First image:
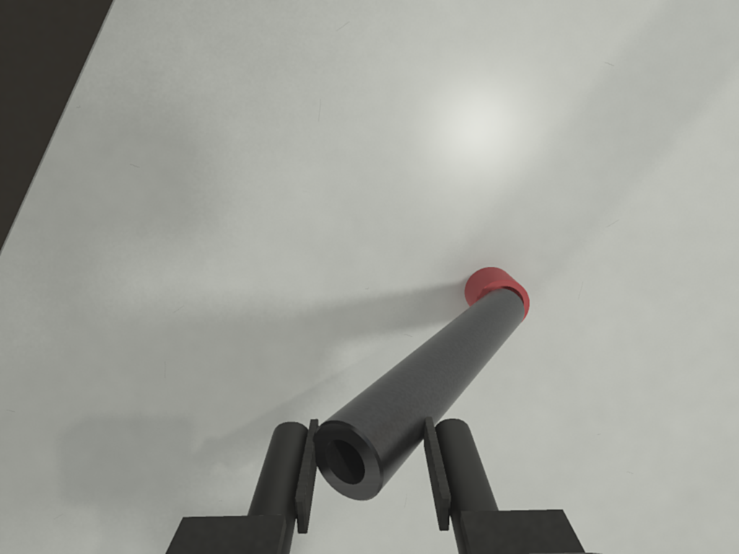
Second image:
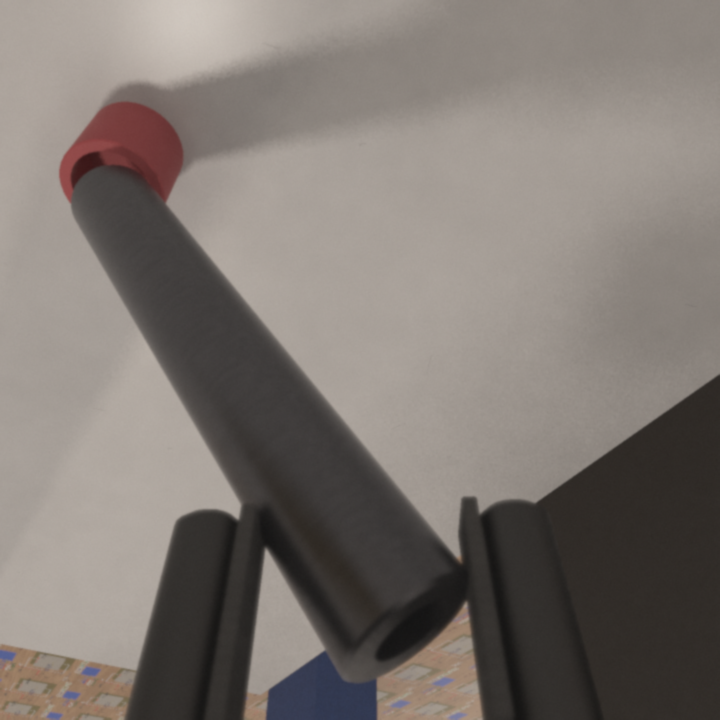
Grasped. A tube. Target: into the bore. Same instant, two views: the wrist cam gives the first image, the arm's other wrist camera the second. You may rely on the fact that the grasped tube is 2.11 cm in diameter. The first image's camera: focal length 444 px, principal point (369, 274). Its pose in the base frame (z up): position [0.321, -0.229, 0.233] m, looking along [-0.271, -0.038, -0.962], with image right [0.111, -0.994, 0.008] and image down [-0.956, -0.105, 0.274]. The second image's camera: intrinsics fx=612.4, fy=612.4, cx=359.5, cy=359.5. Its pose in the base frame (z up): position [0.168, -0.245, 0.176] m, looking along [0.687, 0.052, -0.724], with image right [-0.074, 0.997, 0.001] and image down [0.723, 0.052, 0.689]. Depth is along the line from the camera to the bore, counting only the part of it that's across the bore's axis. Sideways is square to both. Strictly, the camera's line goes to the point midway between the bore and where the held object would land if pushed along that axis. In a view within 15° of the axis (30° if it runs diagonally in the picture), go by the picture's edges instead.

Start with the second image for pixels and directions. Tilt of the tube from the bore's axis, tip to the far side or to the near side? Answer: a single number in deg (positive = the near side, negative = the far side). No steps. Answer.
-22
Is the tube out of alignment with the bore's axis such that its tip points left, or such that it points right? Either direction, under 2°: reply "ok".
left
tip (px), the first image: (502, 309)
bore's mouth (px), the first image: (502, 306)
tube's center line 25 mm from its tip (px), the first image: (485, 325)
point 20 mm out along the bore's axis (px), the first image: (515, 321)
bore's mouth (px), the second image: (112, 189)
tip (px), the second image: (113, 203)
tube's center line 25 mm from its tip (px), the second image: (145, 248)
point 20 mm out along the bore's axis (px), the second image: (88, 228)
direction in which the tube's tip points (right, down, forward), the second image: [-0.54, -0.58, 0.61]
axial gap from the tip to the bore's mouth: 6.7 mm
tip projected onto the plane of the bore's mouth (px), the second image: (121, 191)
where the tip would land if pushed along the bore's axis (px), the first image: (498, 304)
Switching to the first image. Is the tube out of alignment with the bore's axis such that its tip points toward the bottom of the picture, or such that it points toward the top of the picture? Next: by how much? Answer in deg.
1° down
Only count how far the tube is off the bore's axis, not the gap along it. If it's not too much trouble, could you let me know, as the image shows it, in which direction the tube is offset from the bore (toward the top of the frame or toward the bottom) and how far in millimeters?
Toward the top of the frame, 0.7 mm
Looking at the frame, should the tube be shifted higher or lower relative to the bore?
Lower
